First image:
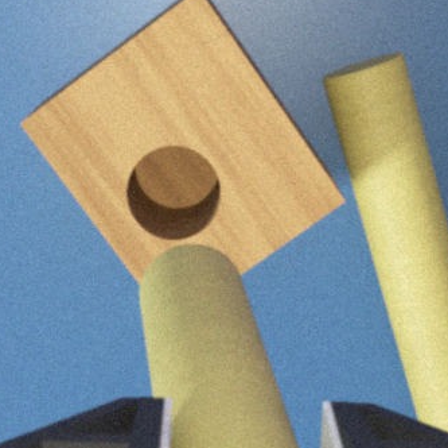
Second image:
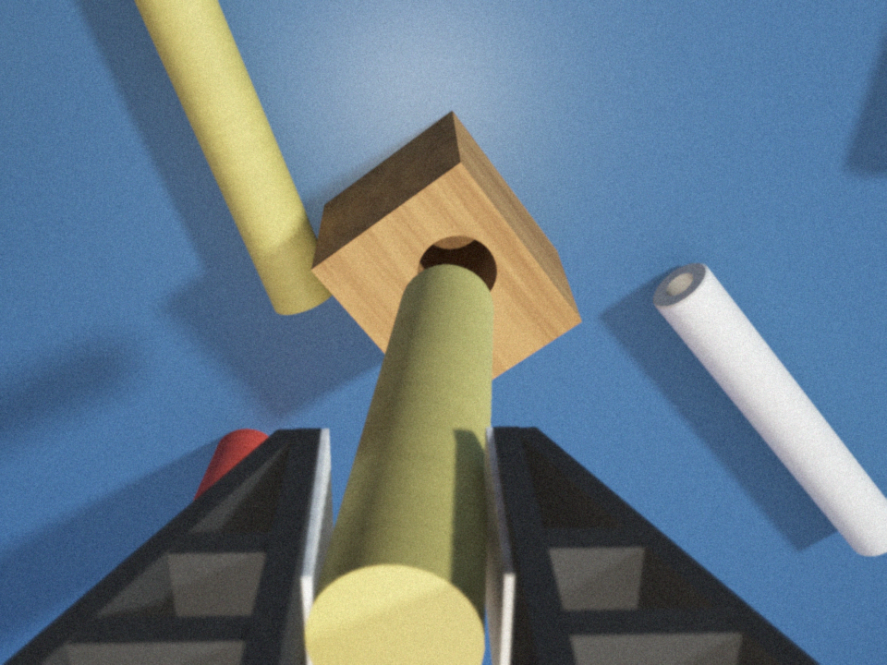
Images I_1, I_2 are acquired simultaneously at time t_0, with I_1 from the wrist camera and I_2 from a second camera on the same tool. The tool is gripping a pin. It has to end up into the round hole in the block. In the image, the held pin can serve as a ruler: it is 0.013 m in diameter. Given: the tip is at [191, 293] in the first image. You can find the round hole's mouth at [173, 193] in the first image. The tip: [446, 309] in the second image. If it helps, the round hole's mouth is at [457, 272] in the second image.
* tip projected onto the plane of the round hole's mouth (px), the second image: [440, 230]
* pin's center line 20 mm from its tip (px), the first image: [205, 353]
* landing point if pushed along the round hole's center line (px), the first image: [193, 246]
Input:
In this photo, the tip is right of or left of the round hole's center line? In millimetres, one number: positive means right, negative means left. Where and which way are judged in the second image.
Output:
-2.1
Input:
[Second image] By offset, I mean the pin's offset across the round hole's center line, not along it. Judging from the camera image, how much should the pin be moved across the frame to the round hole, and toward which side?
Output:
2.1 mm toward the right
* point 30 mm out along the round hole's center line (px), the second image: [467, 358]
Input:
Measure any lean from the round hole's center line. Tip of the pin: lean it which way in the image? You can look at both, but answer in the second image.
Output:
Left
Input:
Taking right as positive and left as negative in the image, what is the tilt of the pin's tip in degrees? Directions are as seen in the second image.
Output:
5°
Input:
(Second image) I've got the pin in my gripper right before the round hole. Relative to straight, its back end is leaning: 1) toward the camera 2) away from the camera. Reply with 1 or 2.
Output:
1
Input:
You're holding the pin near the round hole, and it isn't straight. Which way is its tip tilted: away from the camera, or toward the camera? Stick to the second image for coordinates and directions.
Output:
away
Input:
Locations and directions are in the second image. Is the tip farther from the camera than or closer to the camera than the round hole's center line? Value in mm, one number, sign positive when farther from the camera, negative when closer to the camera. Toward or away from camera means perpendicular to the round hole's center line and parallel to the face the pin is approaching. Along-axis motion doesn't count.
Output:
-7.9
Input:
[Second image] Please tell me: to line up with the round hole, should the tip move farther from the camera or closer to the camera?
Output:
farther
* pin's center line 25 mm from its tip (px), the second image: [435, 382]
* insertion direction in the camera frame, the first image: [0.02, -0.30, 0.95]
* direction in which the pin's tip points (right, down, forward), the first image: [-0.07, -0.40, 0.91]
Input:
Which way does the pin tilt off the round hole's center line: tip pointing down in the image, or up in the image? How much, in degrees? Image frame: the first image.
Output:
6 degrees up
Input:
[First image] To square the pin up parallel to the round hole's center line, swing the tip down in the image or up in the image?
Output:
down
